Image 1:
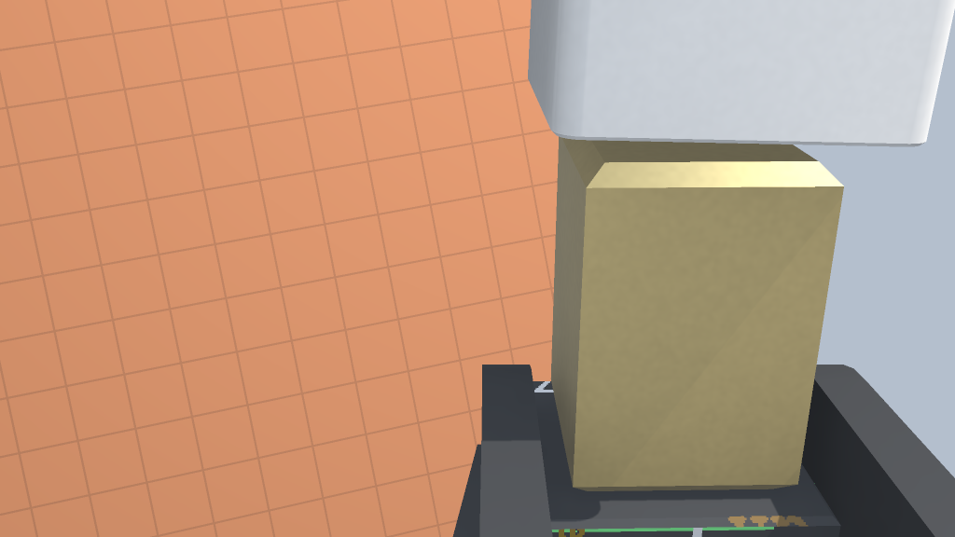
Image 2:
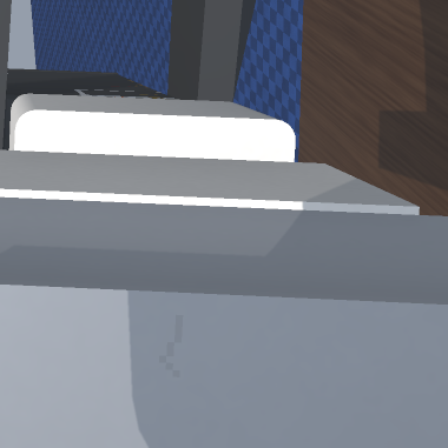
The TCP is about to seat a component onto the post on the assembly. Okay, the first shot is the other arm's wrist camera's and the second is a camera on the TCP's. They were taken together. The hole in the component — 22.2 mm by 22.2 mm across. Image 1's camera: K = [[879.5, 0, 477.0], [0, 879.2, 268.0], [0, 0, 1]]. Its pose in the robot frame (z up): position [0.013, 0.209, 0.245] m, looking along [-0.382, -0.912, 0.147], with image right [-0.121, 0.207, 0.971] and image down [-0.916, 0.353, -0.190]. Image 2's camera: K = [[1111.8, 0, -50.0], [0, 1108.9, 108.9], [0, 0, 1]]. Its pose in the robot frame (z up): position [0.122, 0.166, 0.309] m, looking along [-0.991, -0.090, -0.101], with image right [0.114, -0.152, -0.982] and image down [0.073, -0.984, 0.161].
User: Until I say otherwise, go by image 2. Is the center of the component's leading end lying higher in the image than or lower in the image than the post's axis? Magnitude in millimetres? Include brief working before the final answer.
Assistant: Leading end at [122, 212], post at [117, 228]
Gap along the axis ≈ 3.2 mm
Pushed straight on, it lands at [118, 207]
Its miss has a component of 20.7 px up in the image
Scale that way ≈ 8.08 px/mm
Offset = 20.7 / 8.08 = 2.6 mm
Answer: higher, 2.6 mm
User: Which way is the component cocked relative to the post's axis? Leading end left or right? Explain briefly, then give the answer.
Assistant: Leading end at [122, 212]
50 mm back along its center line: [202, 334]
If it were straight, that would be at [221, 336]
The difference has a component of 18.3 px left
At about 13.53 px/mm, that's 18.3 / 13.53 = 1.4 mm
Its back end leans asin(1.4 / 50) = 2° that way, so its leading end points right
Answer: right
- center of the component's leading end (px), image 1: [697, 107]
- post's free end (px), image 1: [686, 137]
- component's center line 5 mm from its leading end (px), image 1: [704, 47]
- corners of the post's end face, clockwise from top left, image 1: [578, 118], [752, 118], [818, 161], [604, 162]
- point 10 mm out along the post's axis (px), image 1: [696, 22]
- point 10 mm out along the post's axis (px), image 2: [130, 245]
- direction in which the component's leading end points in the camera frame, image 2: [0.03, -0.09, 1.00]
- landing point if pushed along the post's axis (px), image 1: [694, 144]
